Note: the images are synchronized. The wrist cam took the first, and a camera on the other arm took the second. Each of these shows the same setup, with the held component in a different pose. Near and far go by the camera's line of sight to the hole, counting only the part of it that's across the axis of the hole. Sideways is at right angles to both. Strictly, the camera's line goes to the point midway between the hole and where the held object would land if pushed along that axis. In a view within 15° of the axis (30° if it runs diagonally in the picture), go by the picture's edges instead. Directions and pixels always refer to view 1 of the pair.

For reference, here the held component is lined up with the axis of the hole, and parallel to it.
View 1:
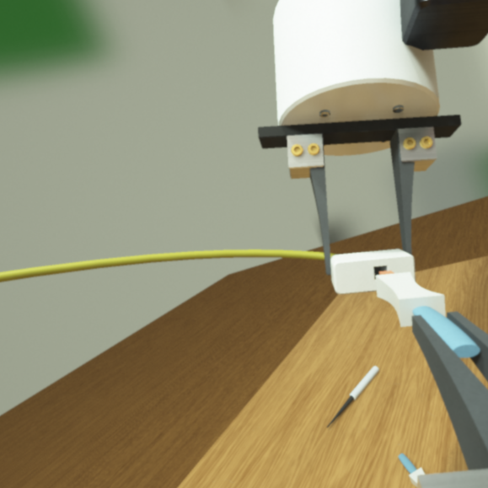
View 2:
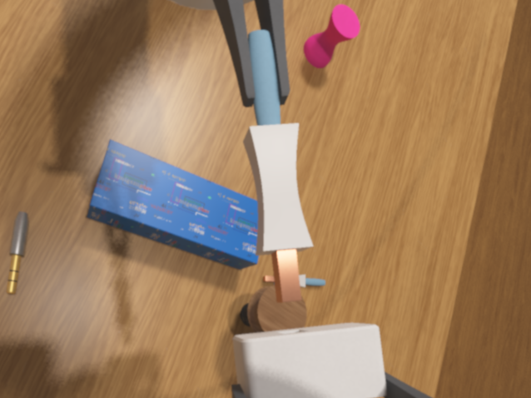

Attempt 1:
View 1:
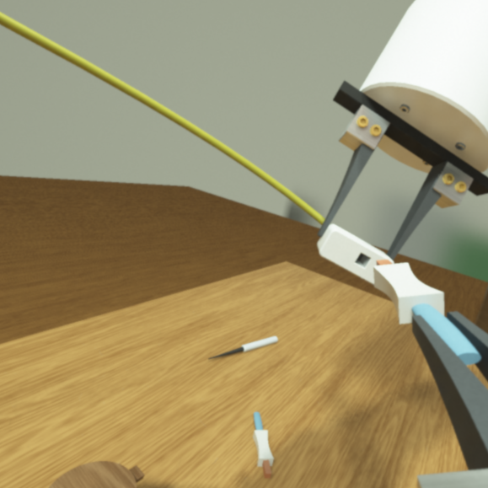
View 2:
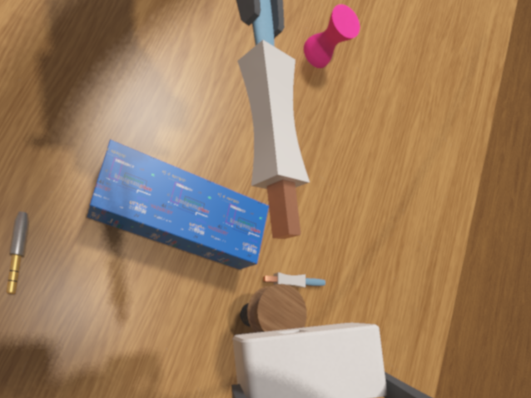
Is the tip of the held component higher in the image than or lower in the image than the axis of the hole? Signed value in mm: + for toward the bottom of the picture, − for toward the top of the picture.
-4.4

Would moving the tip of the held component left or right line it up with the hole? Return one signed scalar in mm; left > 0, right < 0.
+3.2

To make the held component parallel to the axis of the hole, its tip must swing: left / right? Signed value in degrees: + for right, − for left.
0

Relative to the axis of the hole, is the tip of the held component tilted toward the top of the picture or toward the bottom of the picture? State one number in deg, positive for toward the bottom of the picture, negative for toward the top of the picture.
0

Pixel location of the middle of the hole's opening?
(362, 260)

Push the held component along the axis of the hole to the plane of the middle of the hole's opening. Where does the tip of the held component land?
(369, 251)

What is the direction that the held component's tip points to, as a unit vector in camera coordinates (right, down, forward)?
[-0.02, -0.19, 0.98]

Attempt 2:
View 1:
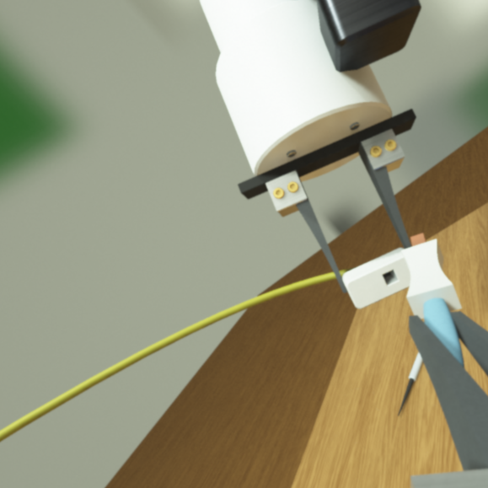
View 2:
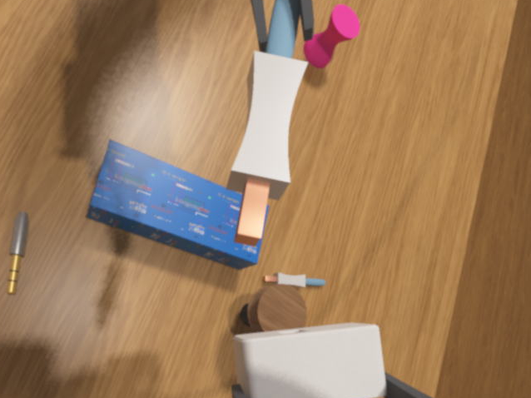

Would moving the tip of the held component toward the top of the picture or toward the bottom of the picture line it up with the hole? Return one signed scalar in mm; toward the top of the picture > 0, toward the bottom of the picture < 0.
-20.1

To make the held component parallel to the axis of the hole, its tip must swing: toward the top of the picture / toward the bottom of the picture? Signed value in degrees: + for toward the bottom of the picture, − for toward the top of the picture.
+20

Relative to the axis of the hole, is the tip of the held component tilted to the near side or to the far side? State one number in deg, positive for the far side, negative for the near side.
+2

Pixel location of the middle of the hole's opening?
(390, 277)

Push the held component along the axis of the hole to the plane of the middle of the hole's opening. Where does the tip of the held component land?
(403, 234)

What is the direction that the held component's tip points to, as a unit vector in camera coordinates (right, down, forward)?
[0.20, -0.38, 0.90]

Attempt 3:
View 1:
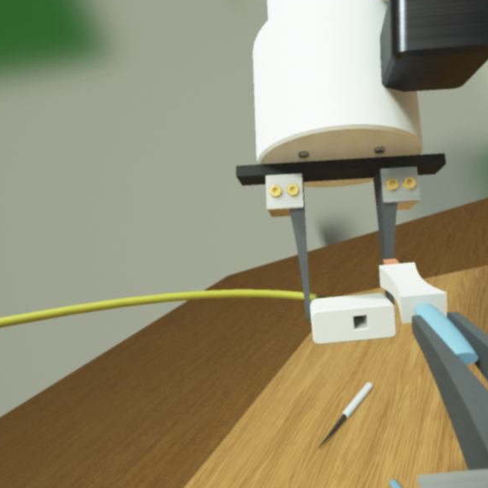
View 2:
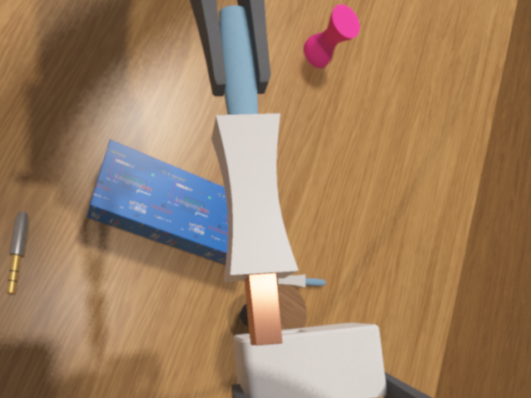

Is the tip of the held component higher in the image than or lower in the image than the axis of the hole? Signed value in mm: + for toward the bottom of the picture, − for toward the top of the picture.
-24.7

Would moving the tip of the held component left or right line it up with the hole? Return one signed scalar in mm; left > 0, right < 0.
+11.4

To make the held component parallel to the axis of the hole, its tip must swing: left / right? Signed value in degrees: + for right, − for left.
-1

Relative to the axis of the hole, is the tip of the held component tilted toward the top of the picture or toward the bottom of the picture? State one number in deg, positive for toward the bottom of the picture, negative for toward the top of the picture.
-5

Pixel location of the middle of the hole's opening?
(360, 322)

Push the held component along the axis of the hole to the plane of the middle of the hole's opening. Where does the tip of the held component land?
(389, 264)

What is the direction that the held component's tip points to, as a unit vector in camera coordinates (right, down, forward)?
[0.03, -0.19, 0.98]

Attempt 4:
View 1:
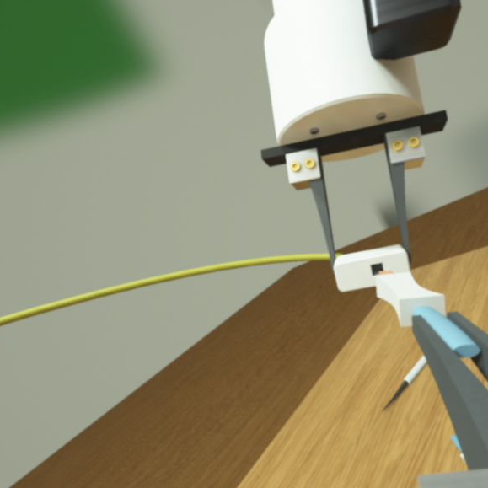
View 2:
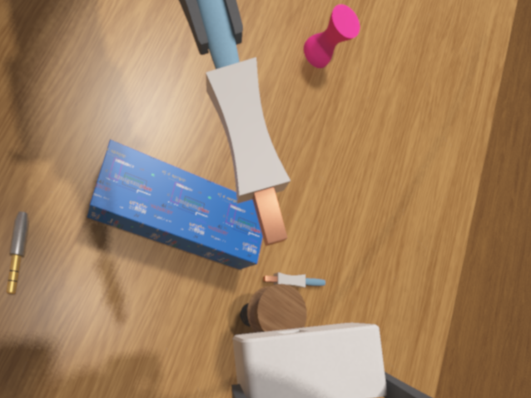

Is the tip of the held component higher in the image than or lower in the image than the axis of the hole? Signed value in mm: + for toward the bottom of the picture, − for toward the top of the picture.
-2.6

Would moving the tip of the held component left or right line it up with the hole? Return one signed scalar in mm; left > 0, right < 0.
+1.8

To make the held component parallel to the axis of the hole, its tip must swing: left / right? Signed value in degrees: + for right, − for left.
+9

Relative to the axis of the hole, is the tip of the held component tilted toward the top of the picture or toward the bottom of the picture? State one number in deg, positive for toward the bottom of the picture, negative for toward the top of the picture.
+2

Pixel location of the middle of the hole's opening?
(377, 269)

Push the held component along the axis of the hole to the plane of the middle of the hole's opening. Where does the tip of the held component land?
(381, 264)

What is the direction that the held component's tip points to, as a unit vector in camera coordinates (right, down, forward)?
[0.00, -0.10, 0.99]
